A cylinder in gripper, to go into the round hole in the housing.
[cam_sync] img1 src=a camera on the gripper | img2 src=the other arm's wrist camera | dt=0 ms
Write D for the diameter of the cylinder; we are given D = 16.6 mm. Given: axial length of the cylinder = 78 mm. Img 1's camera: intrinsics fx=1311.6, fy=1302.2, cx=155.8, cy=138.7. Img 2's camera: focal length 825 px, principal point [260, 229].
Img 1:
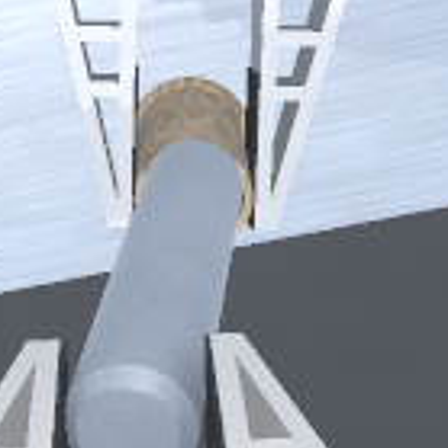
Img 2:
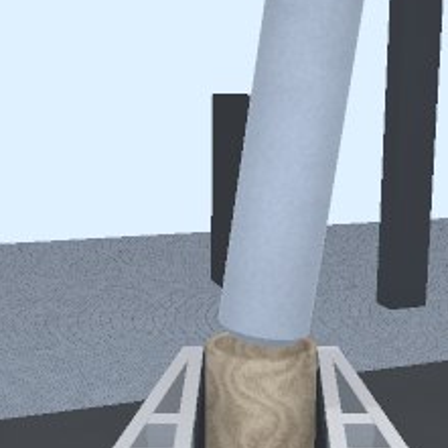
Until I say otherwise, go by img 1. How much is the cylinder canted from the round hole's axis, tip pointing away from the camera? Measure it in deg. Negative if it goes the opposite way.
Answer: 2
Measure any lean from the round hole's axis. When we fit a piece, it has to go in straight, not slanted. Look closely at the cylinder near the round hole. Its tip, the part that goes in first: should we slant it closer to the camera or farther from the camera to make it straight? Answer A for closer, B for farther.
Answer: A
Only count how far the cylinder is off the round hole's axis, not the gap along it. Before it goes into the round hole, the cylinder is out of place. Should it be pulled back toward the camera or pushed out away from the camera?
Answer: Pushed out
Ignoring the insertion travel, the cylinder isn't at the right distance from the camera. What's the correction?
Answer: Move it farther from the camera.
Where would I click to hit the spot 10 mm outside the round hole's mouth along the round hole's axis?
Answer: [195, 224]
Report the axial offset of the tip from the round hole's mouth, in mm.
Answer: 3 mm
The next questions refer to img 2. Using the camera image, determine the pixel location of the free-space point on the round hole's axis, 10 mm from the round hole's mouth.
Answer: [262, 291]
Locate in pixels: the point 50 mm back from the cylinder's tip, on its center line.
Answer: [305, 54]
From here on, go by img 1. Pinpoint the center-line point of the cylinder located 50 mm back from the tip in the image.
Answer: [158, 320]
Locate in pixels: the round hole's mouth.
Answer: [193, 199]
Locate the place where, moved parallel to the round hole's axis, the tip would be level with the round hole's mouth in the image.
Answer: [195, 172]
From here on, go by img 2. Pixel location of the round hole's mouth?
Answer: [261, 344]
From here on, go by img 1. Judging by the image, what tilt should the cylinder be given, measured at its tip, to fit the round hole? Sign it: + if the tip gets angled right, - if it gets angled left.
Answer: -7°
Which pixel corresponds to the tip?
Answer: [195, 180]
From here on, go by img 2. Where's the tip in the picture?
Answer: [262, 335]
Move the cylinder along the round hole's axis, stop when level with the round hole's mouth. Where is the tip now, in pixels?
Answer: [261, 352]
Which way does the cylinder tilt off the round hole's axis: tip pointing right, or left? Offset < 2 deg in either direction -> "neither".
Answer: left
